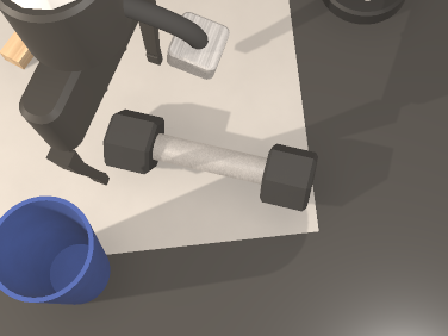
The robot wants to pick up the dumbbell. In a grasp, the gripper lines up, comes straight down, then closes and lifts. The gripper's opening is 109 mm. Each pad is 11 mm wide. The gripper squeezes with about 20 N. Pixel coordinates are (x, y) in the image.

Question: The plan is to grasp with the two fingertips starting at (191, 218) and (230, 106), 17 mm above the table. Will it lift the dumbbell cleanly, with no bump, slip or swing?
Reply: Yes.
